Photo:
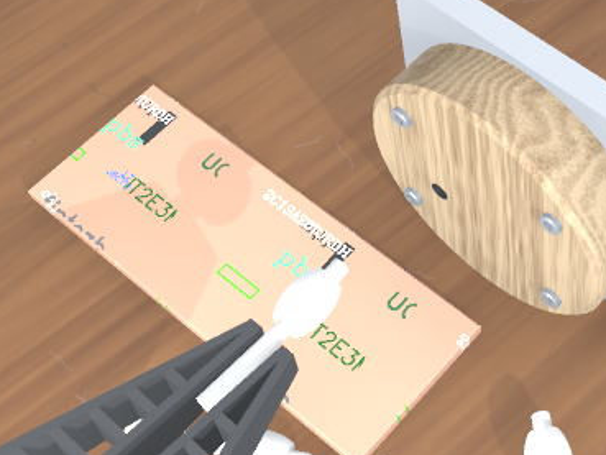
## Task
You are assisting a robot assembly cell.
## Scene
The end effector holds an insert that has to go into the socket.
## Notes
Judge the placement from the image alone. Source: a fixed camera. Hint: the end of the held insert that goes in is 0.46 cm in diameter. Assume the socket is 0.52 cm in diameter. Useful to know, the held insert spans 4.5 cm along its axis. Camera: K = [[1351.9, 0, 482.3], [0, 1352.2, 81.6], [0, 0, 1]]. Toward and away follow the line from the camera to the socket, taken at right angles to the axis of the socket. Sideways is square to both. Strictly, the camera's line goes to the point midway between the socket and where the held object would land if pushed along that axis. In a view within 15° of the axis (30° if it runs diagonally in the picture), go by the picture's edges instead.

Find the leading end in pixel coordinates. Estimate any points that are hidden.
(341, 265)
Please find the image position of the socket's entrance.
(439, 191)
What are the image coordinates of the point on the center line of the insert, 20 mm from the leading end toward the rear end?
(285, 326)
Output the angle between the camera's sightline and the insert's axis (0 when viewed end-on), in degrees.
73
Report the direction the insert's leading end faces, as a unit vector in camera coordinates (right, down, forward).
[0.61, -0.65, 0.46]
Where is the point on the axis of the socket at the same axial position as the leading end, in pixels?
(354, 275)
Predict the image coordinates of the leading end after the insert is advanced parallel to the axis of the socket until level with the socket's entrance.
(427, 181)
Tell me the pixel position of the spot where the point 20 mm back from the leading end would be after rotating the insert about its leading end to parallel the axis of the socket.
(281, 323)
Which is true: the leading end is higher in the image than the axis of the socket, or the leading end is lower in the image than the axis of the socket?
Higher
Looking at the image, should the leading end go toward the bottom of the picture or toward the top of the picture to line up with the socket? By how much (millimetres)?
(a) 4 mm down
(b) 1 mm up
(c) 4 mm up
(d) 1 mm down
a
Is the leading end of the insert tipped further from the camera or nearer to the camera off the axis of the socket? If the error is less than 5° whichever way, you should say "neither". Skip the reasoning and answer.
neither
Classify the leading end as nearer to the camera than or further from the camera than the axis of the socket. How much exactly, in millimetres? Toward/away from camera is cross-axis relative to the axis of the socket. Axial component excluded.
1 mm further
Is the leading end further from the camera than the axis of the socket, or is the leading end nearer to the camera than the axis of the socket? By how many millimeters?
1 mm further
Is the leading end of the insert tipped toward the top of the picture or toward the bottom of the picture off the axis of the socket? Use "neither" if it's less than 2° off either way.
Up
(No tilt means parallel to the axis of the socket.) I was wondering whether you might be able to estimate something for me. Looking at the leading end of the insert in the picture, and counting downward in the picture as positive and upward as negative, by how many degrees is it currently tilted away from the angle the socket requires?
-3°
